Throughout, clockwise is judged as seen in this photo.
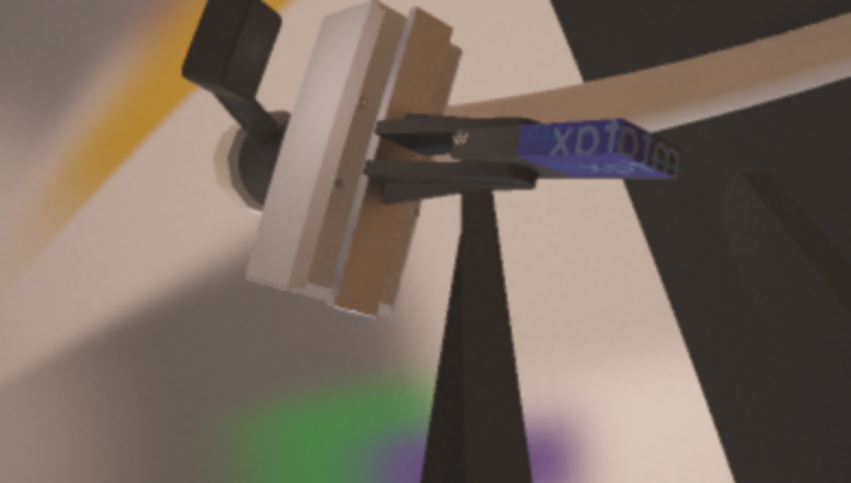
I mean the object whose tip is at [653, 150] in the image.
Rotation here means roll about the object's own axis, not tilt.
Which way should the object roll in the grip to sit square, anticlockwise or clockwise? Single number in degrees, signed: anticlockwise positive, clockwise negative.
-5
